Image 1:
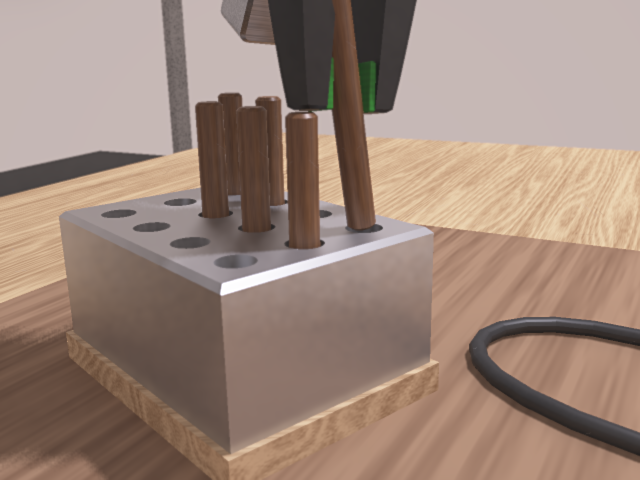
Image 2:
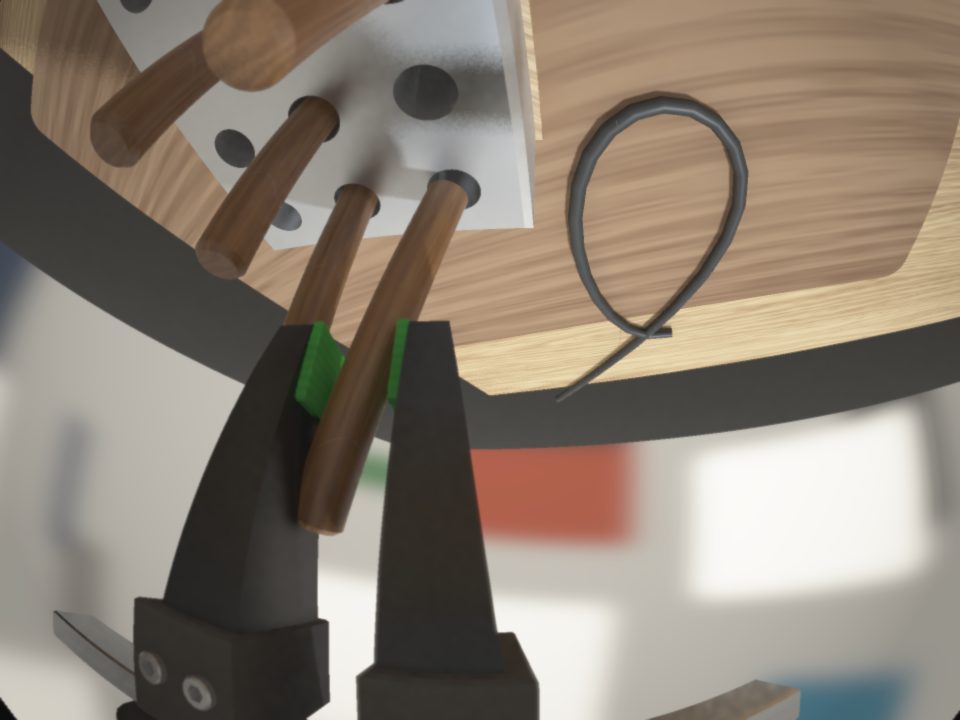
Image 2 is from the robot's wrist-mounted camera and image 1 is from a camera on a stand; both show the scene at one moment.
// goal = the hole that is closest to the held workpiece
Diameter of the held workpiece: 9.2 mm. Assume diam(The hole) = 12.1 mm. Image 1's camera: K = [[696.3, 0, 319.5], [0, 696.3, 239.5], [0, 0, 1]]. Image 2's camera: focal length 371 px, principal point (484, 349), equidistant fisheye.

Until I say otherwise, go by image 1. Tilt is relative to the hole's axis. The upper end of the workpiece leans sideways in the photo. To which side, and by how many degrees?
Left, 6°
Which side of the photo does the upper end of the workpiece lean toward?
The left.
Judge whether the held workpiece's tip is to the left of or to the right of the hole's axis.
left
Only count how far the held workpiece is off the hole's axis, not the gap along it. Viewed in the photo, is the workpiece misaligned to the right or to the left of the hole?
Left
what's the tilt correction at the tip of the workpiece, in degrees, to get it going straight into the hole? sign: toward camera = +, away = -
+8°
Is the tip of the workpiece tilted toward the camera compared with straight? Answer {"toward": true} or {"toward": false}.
{"toward": false}
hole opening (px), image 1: (364, 227)
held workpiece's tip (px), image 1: (361, 225)
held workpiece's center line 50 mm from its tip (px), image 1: (341, 67)
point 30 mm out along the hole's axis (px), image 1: (364, 133)
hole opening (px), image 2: (453, 190)
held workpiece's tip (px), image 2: (449, 192)
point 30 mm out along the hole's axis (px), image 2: (427, 302)
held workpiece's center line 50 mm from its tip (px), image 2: (353, 411)
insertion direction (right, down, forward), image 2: [0.10, -0.89, 0.43]
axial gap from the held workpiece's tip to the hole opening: 1 mm
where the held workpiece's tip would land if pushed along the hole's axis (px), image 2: (449, 190)
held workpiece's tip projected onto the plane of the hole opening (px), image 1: (361, 228)
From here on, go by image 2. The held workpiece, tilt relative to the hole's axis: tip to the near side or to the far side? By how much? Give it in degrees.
near side, 5°
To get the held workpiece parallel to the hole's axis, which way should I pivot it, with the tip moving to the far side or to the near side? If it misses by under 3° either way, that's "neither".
far side
